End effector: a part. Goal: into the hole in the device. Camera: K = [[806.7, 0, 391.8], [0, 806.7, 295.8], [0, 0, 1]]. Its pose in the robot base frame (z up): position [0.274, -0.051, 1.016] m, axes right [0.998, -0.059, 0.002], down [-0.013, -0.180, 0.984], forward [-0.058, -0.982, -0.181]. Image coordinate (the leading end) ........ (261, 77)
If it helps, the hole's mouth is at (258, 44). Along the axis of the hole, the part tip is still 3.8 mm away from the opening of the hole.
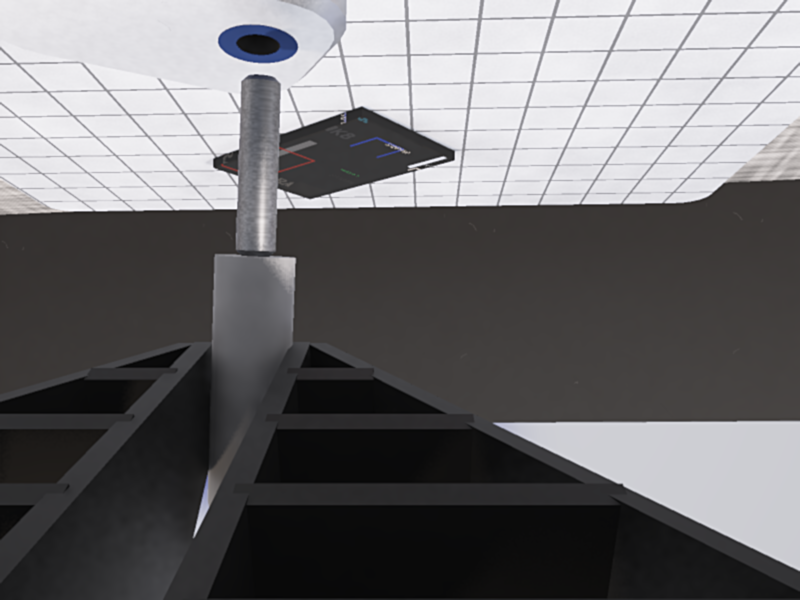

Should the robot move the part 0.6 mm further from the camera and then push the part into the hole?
No. Swing the part's rear end 14 degrees nearer to the camera, pivoting on its leading end. Then make that move, and push it straight in.

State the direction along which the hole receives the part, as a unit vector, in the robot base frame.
[0.00, 0.00, -1.00]

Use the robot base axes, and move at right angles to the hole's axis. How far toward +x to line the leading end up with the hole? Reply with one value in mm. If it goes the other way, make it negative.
-0.5

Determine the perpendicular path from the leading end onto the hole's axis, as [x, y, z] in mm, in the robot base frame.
[-0.5, -0.5, 0.0]

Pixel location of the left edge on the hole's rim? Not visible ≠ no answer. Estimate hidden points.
(236, 42)

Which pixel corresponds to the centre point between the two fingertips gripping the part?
(255, 379)

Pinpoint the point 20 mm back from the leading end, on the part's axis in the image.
(254, 275)

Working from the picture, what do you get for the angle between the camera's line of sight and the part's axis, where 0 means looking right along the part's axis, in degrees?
79 degrees

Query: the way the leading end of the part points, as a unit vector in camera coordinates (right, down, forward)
[0.04, -1.00, -0.07]

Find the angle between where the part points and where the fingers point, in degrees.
69 degrees

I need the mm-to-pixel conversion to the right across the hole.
10.0

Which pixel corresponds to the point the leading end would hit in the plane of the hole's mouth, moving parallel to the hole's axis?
(262, 42)

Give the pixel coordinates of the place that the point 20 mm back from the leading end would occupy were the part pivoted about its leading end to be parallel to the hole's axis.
(255, 271)

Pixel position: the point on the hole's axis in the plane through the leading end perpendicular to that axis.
(257, 79)

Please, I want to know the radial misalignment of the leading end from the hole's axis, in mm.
0.7 mm
